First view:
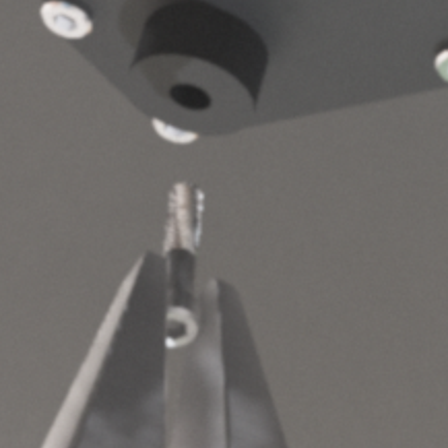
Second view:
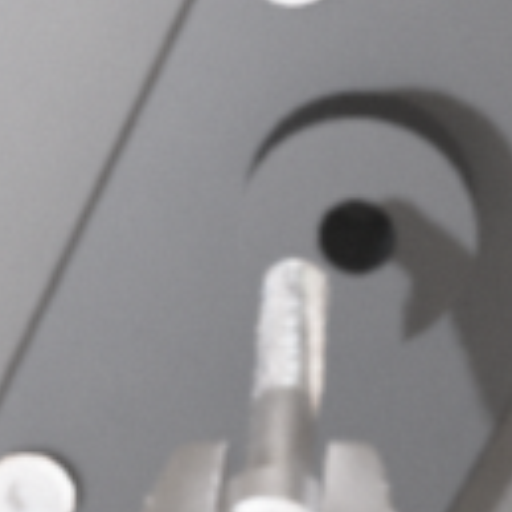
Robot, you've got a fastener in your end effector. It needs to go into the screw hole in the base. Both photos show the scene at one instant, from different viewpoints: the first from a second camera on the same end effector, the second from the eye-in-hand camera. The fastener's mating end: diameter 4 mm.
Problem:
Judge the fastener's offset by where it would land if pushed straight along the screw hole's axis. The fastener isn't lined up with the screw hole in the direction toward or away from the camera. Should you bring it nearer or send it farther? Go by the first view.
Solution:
Nearer
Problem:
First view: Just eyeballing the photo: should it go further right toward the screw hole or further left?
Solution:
It should go further left.
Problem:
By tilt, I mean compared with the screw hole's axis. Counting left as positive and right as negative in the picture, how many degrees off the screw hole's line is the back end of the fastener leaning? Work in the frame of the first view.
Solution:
-7°
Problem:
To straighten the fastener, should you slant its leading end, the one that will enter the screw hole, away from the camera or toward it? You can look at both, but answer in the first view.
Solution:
toward
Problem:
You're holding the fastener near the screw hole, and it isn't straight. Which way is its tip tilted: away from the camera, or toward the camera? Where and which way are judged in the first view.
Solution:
away
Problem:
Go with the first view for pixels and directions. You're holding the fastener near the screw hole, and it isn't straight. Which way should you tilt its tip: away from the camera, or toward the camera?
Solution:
toward
